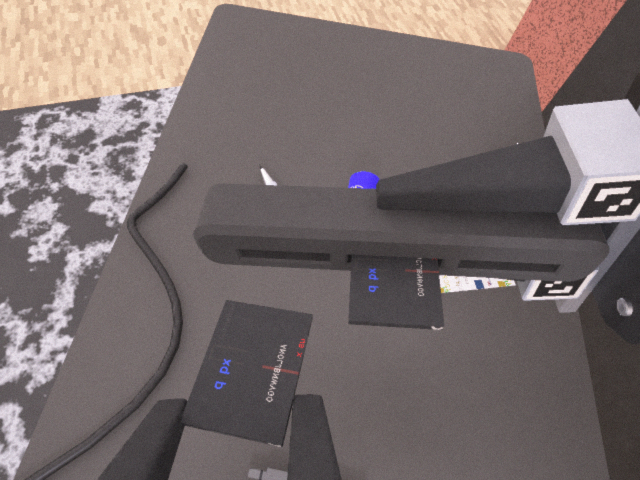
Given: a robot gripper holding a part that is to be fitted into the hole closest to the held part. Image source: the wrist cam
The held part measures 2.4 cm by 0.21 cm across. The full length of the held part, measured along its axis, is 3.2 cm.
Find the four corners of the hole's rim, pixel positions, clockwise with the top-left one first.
(238, 250), (329, 254), (330, 263), (241, 258)

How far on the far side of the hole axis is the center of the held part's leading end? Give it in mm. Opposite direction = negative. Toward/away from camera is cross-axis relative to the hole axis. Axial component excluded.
1.8

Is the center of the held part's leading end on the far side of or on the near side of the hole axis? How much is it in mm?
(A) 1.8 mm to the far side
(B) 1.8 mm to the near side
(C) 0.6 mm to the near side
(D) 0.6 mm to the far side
A

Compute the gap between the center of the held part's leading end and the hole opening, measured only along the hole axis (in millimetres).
15.8

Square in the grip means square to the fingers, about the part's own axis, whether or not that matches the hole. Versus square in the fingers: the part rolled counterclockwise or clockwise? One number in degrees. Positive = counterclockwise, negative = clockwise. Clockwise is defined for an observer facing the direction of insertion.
2

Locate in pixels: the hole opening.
(284, 256)

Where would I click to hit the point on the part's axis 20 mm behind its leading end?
(246, 382)

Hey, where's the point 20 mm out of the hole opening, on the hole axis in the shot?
(273, 320)

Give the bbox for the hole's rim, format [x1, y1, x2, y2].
[238, 250, 330, 263]

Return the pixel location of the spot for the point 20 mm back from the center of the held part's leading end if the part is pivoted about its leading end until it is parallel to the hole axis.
(256, 383)

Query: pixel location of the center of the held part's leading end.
(269, 308)

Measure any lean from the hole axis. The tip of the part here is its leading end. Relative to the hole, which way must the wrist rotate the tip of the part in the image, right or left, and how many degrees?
Left, 7 degrees

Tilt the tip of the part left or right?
Left
